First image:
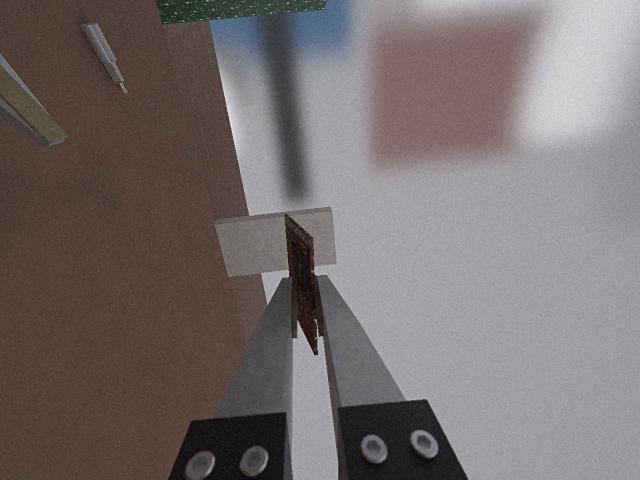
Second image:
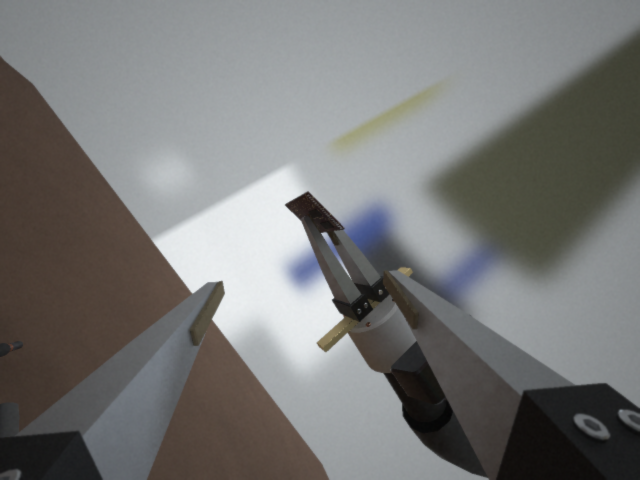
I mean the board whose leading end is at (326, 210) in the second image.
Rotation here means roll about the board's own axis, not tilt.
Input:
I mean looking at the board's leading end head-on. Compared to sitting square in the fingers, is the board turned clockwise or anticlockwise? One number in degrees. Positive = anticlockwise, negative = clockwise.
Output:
16

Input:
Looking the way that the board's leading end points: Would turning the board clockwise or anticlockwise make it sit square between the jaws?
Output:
Anticlockwise

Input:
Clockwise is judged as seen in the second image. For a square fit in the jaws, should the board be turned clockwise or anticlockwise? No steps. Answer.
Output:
Clockwise
